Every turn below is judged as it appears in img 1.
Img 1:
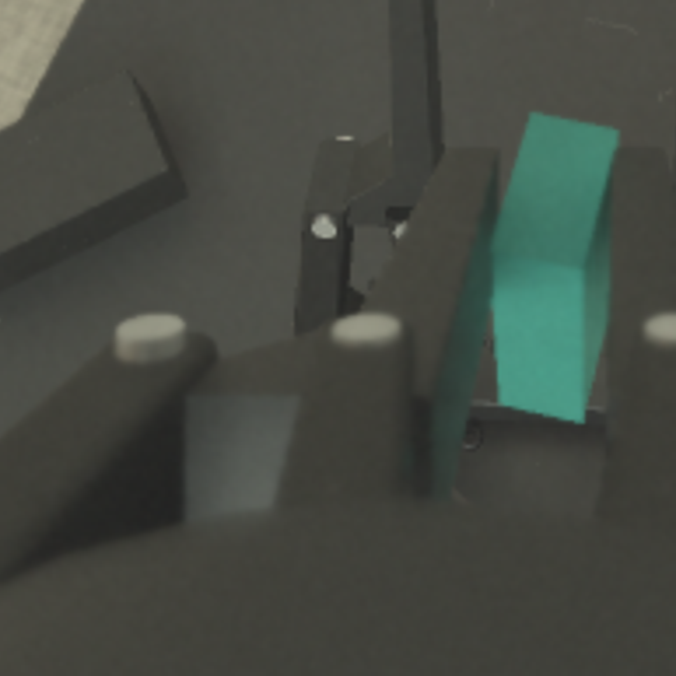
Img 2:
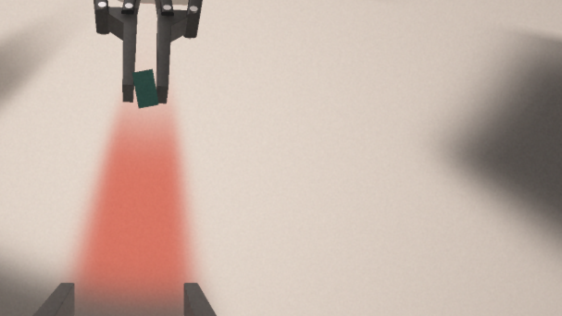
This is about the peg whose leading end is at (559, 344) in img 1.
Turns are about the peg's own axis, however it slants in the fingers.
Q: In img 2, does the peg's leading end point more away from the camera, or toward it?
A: toward
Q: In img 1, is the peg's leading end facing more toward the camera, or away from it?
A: away
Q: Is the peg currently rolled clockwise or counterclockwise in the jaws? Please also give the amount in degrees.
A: 13° clockwise
